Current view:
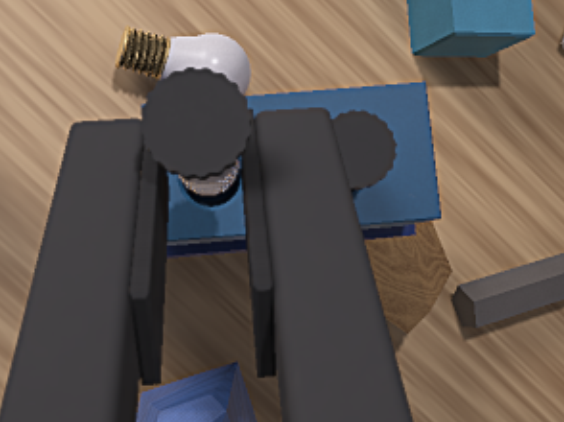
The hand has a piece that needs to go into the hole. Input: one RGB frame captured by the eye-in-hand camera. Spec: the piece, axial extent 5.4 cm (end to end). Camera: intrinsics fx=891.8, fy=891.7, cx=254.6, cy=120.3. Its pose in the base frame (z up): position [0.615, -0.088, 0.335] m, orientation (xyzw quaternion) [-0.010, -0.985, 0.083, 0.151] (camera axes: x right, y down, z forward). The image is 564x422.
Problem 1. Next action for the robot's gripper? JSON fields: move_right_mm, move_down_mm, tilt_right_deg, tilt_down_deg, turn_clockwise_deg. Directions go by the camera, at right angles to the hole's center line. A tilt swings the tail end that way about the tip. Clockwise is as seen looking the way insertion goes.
{"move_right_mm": 0.0, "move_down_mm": 0.2, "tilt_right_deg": 0, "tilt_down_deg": 0, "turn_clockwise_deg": 0}

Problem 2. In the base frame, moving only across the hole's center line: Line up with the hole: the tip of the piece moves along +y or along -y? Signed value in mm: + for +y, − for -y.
0.2

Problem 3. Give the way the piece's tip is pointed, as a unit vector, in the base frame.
[-0.27, -0.01, -0.96]

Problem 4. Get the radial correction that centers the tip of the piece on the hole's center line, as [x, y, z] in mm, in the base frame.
[0.0, 0.2, 0.0]

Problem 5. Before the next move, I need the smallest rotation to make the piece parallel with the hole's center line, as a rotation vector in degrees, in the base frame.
[0, 0, 0]

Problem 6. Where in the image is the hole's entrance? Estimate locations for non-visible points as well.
(211, 176)

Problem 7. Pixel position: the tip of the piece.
(208, 165)

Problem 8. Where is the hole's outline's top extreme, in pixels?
(211, 146)

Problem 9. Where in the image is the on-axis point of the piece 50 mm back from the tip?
(197, 125)

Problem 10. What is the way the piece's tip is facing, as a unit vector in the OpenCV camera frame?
[-0.02, 0.15, 0.99]

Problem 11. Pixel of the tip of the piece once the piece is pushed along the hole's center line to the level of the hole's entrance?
(211, 175)
